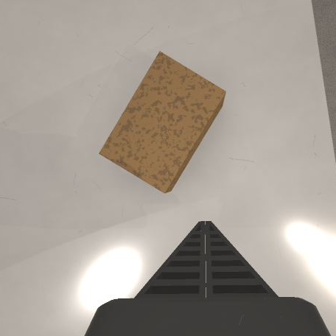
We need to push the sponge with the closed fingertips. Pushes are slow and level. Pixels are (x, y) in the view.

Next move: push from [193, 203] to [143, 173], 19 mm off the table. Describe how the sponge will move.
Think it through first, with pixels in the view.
In the view, it goes mostly left.
The center of mass is at [166, 127].
The push's line passes below the center of mass.
Pushing left, below the center of mass, turns it clockwise.
Answer: It slides, and turns clockwise by about 20° (seen from above).
